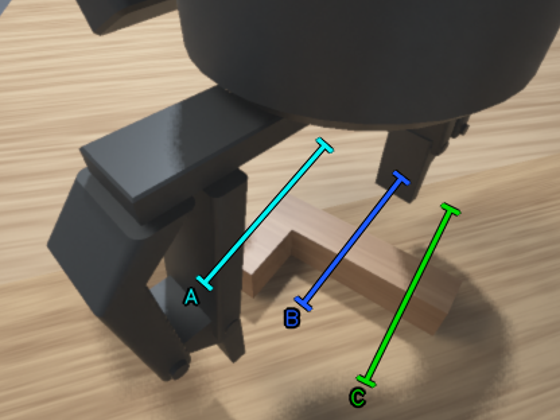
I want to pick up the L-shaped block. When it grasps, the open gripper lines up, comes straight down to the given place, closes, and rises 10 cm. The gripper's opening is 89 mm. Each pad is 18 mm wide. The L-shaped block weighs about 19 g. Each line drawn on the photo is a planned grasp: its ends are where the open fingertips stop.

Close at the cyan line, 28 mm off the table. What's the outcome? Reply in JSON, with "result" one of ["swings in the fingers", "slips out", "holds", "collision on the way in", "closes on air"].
{"result": "closes on air"}
